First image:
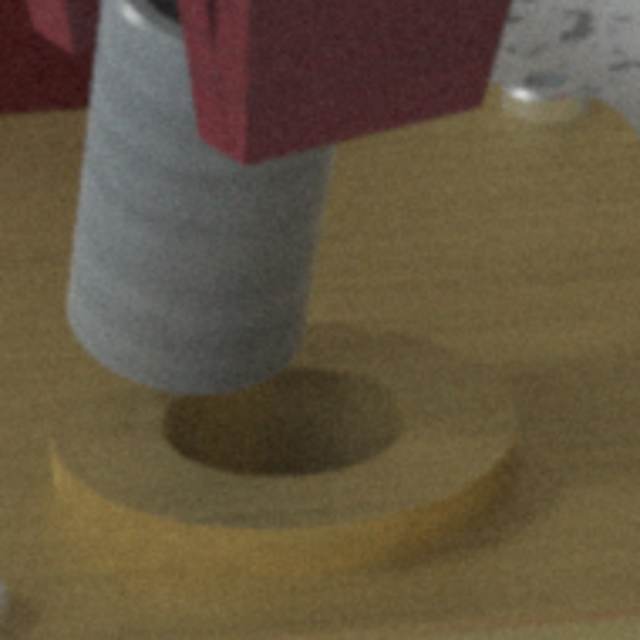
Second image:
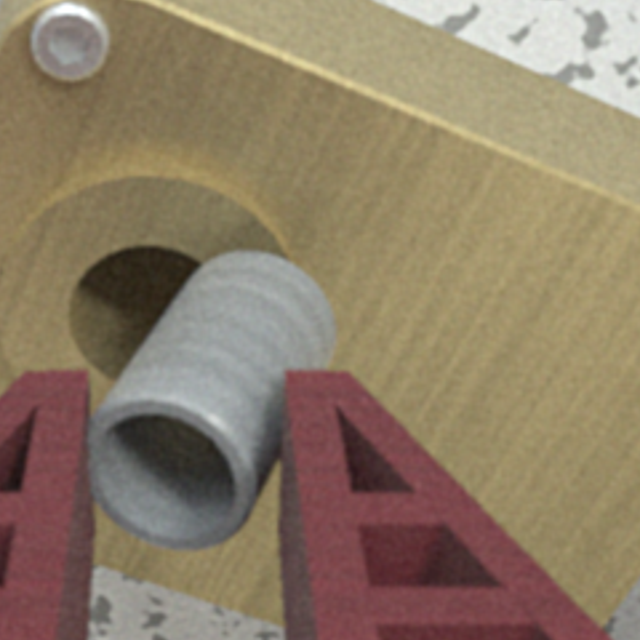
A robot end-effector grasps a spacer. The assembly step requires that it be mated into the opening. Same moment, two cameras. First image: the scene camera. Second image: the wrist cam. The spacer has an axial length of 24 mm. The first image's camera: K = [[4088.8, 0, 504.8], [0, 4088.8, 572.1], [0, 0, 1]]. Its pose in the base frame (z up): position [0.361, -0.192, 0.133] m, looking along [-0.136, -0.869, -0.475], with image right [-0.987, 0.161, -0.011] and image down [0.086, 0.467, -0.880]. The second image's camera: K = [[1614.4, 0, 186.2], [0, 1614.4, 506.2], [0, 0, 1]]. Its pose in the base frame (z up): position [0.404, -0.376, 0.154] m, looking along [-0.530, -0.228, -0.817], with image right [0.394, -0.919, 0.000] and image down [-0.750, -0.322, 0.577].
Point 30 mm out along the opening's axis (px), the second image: x=140, y=519
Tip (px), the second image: x=256, y=326
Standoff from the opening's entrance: 3 mm
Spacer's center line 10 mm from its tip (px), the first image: x=206, y=179
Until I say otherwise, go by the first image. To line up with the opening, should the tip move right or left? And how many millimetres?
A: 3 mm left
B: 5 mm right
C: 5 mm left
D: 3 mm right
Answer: B
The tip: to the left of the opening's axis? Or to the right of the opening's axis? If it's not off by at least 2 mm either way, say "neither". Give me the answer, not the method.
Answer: Left
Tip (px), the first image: x=186, y=313
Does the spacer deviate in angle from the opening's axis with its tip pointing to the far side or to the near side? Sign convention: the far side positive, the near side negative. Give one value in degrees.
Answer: +16
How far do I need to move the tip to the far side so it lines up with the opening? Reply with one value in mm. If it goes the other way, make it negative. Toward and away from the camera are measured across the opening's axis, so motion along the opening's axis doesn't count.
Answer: -8
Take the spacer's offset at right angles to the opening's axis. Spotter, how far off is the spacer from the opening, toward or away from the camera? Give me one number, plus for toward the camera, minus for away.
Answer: -8 mm
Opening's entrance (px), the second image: x=148, y=318
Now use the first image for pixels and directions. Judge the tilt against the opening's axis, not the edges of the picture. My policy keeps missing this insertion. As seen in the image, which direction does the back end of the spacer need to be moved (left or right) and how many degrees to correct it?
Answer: Left, 9 degrees
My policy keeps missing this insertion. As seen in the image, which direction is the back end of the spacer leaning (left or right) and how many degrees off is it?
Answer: Right, 9 degrees
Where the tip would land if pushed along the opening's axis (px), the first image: x=189, y=367
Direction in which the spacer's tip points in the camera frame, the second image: [0.32, -0.55, 0.77]
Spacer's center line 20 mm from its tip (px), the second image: x=181, y=449
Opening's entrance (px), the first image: x=285, y=421
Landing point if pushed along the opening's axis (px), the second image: x=255, y=306
